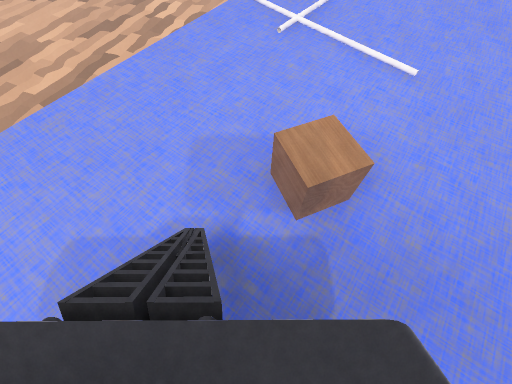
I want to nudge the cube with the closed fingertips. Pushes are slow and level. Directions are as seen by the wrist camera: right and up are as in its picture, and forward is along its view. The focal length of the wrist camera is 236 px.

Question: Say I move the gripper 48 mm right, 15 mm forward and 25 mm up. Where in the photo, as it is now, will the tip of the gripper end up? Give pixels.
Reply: (294, 183)

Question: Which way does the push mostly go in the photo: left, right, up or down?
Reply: right

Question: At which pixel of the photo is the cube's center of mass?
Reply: (314, 168)

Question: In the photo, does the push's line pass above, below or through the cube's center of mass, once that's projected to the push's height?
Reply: Through it

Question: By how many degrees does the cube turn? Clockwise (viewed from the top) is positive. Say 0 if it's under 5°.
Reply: 0

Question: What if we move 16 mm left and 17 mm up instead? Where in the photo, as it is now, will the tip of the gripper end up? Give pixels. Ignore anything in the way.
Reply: (160, 197)

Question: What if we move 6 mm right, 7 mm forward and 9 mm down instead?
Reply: (212, 251)

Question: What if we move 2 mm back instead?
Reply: (194, 236)

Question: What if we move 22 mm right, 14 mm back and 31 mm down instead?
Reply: (241, 319)
